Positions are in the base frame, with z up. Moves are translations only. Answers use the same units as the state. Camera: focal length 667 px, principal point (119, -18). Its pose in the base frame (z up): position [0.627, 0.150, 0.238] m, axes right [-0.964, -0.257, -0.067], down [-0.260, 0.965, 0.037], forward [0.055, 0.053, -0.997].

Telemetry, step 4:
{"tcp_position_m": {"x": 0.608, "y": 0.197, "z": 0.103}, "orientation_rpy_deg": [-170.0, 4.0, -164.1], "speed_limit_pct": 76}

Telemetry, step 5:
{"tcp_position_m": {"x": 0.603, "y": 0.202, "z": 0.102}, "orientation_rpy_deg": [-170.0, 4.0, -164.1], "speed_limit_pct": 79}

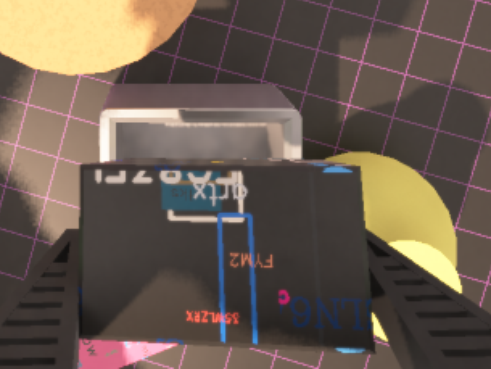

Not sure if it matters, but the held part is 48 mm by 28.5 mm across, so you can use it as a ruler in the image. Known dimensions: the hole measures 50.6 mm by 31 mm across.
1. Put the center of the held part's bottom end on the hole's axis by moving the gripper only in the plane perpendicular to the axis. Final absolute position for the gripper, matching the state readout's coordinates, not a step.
{"x": 0.608, "y": 0.203, "z": 0.102}
